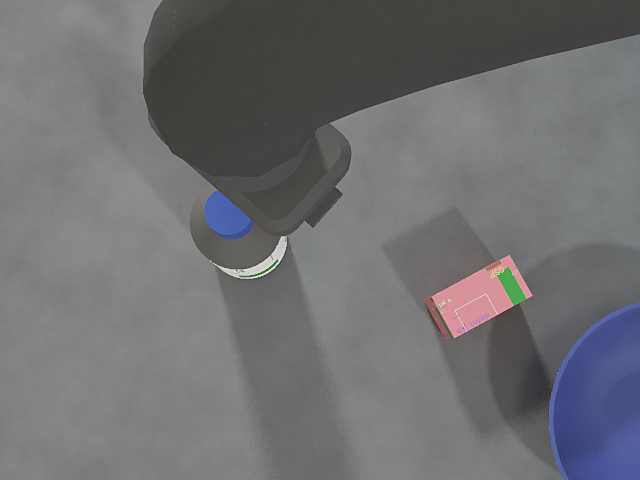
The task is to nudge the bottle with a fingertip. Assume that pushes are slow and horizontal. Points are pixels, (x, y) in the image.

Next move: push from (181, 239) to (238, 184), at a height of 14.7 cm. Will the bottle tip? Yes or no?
Yes
